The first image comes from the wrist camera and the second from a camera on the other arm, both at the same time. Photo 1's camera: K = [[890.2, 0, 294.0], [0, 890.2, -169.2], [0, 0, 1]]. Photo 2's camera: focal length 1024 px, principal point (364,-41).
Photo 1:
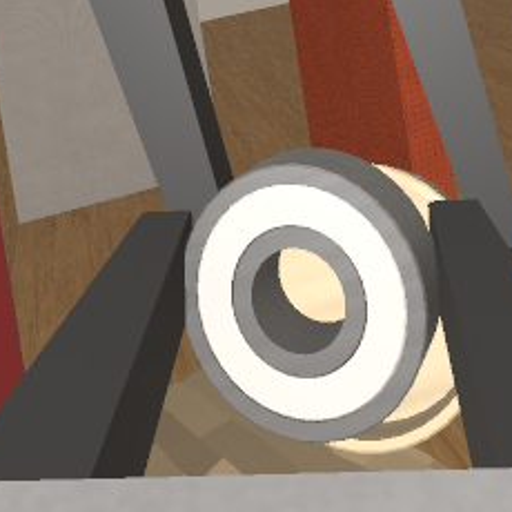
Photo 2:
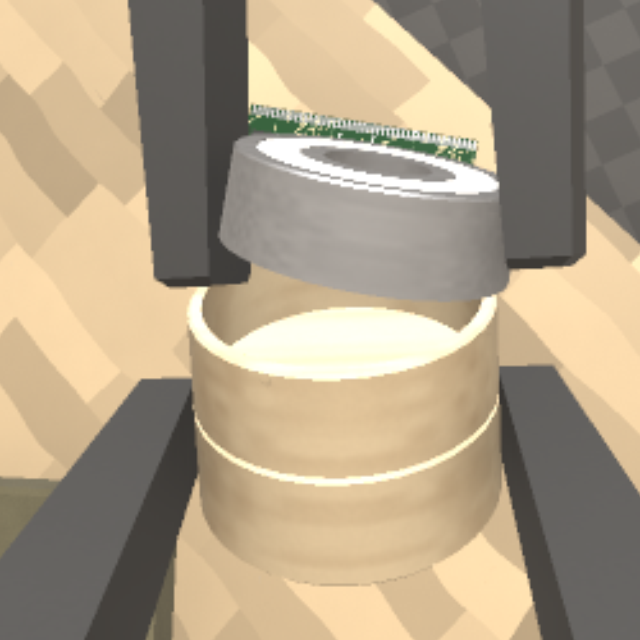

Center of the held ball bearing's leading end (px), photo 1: (321,272)
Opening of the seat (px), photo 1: (360,300)
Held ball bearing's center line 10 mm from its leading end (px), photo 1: (298,300)
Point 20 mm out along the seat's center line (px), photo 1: (338,320)
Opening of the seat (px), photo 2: (342,292)
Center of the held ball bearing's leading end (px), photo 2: (363,253)
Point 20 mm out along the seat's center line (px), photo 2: (334,129)
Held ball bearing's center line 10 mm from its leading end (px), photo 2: (377,164)
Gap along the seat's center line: 7 mm
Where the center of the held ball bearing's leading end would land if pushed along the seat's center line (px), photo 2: (366,312)
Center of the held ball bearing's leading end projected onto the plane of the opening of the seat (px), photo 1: (330,268)
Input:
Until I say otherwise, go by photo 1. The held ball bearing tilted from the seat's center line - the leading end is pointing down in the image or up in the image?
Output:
Up
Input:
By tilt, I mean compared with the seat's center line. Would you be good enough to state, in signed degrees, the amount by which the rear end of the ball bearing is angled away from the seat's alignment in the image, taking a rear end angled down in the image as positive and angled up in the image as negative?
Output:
+13°
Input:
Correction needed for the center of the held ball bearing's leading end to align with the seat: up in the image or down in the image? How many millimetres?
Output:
Down, 4 mm
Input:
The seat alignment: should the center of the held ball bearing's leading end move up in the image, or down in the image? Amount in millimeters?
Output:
Down, 4 mm
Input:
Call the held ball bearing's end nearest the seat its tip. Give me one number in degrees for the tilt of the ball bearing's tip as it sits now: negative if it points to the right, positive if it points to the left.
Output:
-8°
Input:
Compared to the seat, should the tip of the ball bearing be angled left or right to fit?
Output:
Left.
